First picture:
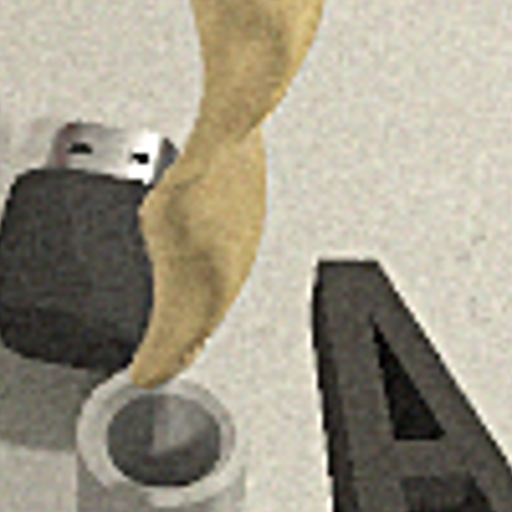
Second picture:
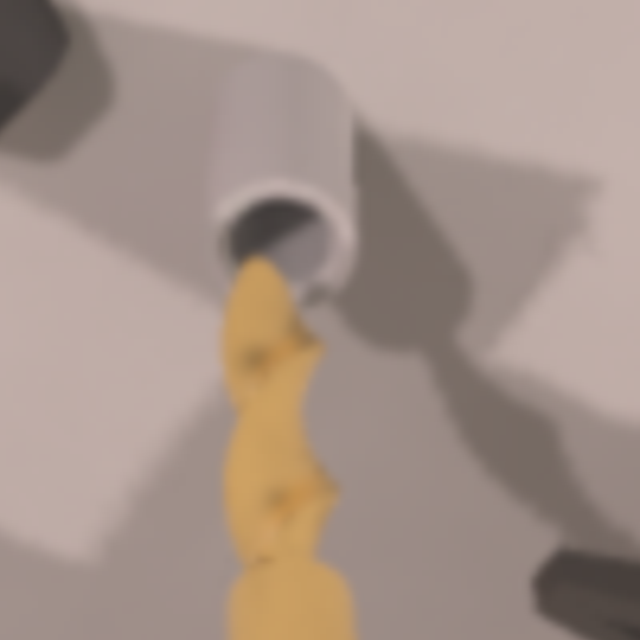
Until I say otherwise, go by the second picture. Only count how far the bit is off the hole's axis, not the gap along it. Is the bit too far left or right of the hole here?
left

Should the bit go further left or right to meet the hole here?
right

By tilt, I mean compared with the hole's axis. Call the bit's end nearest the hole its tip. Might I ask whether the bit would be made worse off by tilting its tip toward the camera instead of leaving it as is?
No

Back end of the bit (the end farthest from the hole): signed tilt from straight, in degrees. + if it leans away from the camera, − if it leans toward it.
-6°

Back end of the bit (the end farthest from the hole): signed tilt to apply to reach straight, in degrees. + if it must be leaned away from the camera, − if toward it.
6°

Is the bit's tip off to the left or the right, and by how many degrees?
The left, 2°
